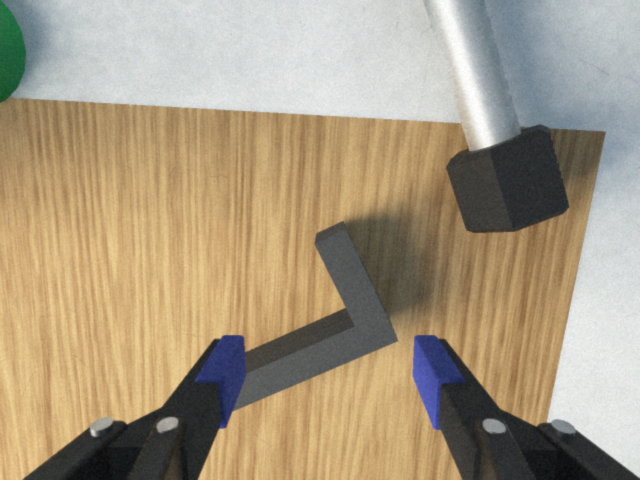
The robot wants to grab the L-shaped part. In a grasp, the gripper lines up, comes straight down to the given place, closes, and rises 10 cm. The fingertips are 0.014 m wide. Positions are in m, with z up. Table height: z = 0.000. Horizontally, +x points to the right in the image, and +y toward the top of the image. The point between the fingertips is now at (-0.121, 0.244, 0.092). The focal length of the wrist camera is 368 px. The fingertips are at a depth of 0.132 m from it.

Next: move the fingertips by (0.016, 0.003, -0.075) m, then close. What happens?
It's held firmly, and lifts cleanly.
